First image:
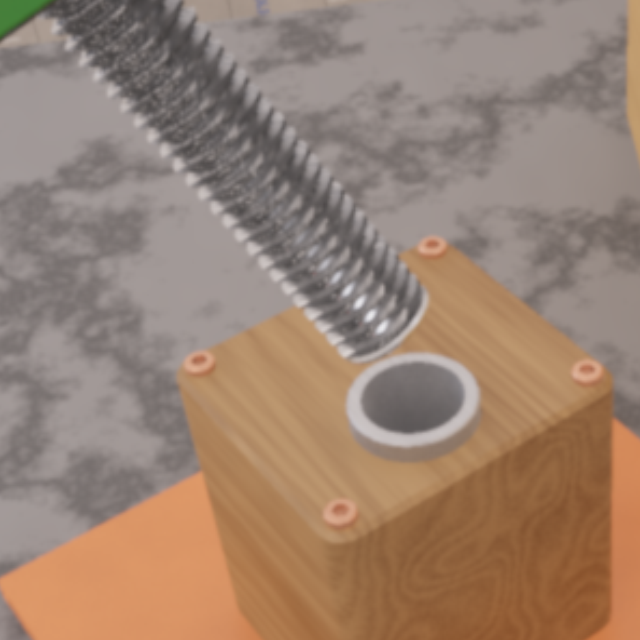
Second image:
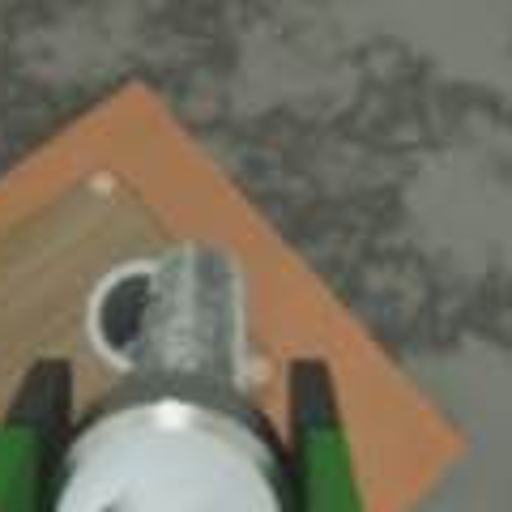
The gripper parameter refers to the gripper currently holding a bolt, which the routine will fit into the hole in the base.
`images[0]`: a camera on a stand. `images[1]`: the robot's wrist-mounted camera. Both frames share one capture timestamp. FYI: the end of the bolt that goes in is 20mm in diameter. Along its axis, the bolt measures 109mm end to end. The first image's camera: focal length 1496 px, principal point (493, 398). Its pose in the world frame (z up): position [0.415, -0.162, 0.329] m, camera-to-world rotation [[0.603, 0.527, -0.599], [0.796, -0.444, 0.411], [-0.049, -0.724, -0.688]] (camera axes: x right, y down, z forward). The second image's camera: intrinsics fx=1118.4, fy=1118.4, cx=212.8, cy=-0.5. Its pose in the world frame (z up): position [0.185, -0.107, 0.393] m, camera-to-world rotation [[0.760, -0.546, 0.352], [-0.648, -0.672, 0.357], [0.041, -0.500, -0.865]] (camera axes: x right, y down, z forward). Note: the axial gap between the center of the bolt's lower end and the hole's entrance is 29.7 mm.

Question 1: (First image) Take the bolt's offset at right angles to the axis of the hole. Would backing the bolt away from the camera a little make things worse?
No

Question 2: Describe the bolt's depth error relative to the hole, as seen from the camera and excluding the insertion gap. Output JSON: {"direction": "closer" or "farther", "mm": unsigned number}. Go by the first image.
{"direction": "closer", "mm": 12.4}
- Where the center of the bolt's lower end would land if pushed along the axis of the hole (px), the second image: (195, 319)

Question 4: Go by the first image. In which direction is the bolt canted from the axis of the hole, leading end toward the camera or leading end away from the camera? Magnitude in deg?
Toward, 10°
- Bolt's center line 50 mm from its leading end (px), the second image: (189, 365)
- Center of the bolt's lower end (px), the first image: (388, 326)
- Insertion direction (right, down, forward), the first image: [0.05, 0.72, 0.69]
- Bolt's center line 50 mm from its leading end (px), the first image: (208, 118)
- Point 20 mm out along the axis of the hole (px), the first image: (403, 321)
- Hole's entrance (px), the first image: (412, 396)
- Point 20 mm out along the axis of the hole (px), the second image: (141, 293)
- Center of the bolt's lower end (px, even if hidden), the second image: (199, 284)
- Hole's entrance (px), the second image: (142, 315)

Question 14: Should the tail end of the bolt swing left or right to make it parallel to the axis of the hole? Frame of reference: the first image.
Right

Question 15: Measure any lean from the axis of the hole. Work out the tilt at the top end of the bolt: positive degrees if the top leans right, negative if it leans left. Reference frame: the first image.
-30°
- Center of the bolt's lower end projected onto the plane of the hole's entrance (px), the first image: (402, 442)

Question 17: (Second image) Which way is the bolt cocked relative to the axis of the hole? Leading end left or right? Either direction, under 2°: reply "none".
Right
